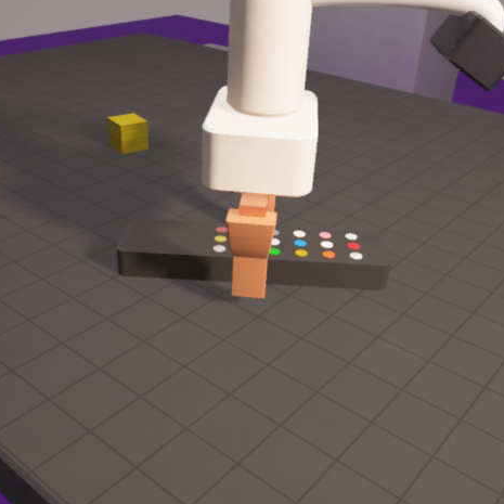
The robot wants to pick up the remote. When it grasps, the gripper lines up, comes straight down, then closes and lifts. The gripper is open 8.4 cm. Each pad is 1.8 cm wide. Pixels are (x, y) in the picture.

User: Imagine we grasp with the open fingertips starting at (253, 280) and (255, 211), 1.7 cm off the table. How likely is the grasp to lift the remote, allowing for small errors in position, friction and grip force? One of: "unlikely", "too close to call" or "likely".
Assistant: too close to call
